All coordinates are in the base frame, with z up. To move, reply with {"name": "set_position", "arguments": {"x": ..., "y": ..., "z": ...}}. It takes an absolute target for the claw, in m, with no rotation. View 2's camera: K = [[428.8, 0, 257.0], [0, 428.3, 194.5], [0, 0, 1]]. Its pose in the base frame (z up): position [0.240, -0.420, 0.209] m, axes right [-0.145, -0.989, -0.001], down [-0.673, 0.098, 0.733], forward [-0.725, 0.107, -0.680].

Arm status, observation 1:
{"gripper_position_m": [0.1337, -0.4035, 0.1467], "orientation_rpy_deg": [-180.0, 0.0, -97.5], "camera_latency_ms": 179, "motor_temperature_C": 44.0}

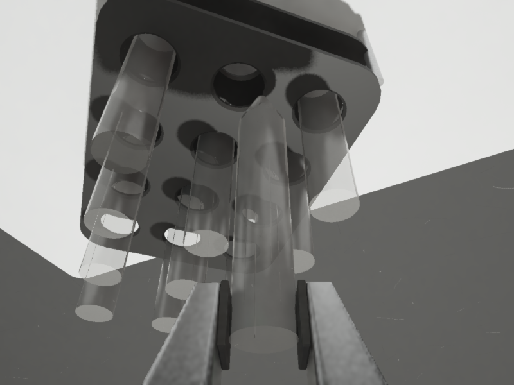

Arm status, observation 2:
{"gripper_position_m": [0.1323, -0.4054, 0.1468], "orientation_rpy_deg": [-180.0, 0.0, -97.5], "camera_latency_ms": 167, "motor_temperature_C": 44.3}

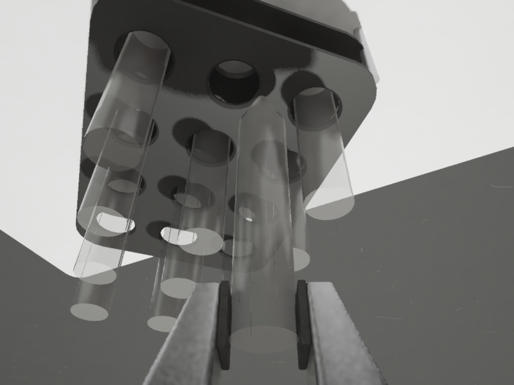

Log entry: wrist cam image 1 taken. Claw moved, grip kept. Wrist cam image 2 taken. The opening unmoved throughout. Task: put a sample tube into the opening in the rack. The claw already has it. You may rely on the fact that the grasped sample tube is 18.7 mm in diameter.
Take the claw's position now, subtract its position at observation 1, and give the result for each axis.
[-0.0014, -0.0019, 0.0001]
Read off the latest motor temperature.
44.3 C
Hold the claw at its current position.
{"name": "set_position", "arguments": {"x": 0.1323, "y": -0.4054, "z": 0.1468}}
